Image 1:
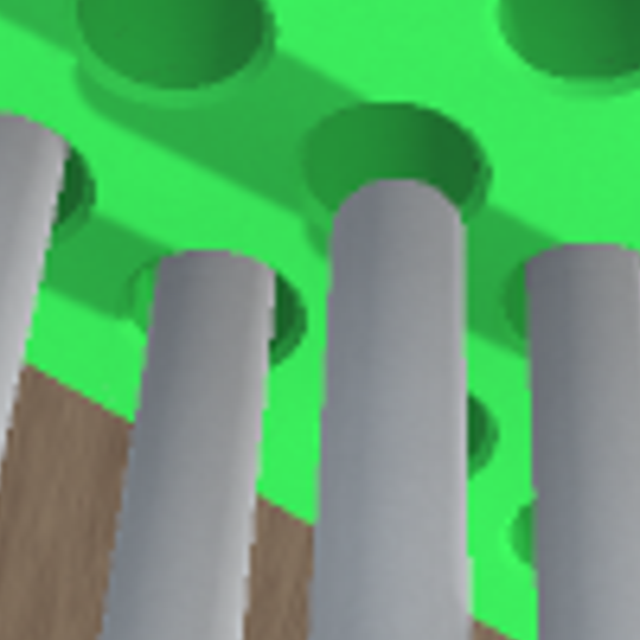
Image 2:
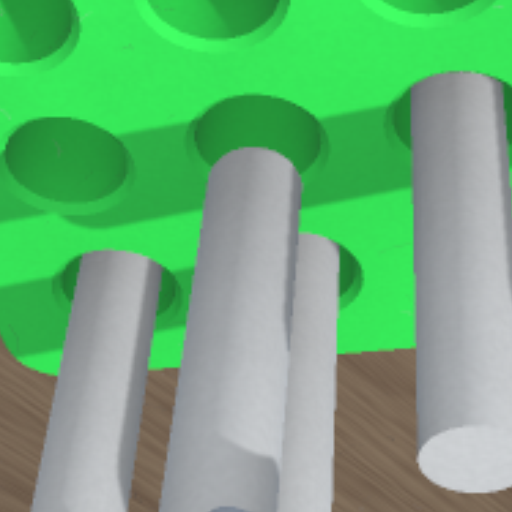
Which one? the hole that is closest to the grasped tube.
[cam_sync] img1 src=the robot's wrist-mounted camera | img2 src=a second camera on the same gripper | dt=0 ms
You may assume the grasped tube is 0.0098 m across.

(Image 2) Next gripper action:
It's lined up and straight, so slide it straight in.
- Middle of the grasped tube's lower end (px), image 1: (397, 222)
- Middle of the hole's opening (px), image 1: (390, 176)
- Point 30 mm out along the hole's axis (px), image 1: (377, 494)
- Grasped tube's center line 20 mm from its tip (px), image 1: (393, 429)
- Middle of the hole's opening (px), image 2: (257, 146)
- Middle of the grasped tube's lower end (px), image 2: (255, 177)
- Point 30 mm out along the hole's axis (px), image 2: (236, 378)
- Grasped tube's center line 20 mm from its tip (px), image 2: (238, 328)
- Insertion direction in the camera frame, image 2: [0.05, -0.63, 0.77]
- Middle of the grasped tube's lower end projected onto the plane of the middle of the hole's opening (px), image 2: (258, 142)
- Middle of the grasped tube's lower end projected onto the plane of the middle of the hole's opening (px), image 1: (399, 174)
